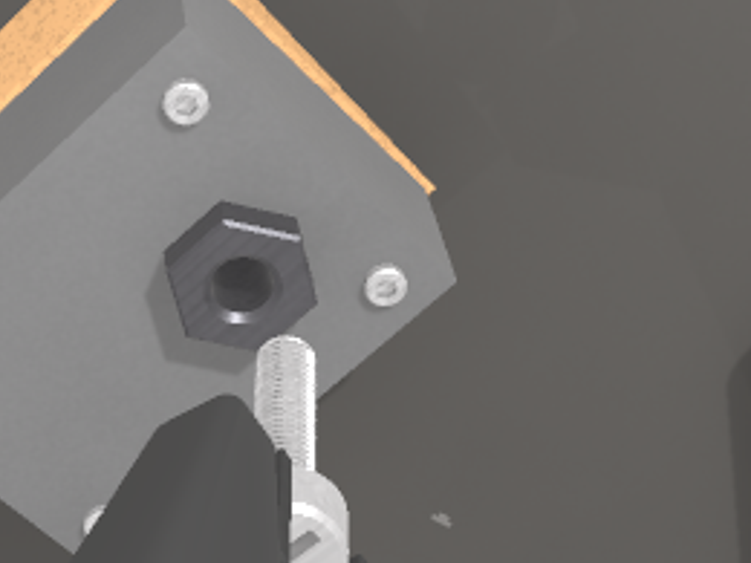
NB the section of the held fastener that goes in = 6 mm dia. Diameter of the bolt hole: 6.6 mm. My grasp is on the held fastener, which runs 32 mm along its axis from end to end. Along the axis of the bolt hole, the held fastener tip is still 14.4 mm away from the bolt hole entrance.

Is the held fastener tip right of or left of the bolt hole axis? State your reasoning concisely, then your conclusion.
Tip at [286, 360], bolt hole at [242, 289]
Gap along the axis ≈ 14.4 mm
Pushed straight in, it lands at [271, 287]
Its miss has a component of 28.7 px right
Scale that way ≈ 9.74 px/mm
Offset = 28.7 / 9.74 = 2.9 mm
So: right
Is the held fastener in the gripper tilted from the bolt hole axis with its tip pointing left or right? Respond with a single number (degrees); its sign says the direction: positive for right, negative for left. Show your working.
Tip at [286, 360]
10 mm back along its center line: [285, 417]
If it were straight, that would be at [297, 416]
The difference has a component of 12.4 px left
At about 10.73 px/mm, that's 12.4 / 10.73 = 1.2 mm
Its tail end leans asin(1.2 / 10) = 7° that way, so its tip points right
So: 7
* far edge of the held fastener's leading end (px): [290, 385]
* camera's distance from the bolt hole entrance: 21.9 cm
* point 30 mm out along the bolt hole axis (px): [271, 451]
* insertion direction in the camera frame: [-0.10, -0.55, 0.83]
